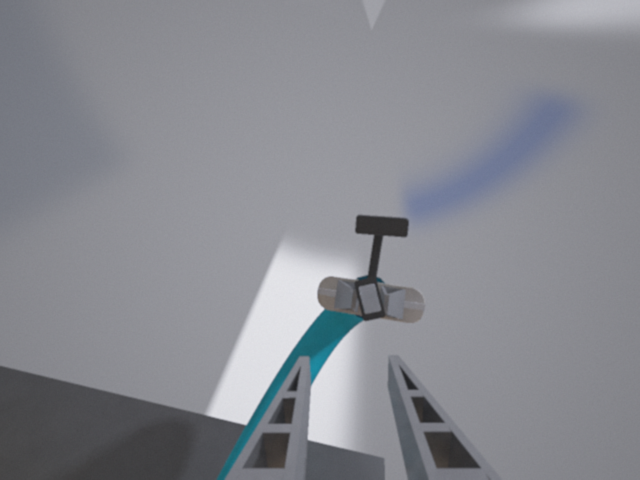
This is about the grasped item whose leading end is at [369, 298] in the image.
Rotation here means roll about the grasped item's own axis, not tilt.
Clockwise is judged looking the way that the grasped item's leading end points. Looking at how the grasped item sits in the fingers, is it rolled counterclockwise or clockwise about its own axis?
clockwise
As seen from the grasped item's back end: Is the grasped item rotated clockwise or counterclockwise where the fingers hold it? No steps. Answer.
clockwise
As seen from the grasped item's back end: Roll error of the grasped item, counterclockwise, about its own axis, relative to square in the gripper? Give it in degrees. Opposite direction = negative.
-21
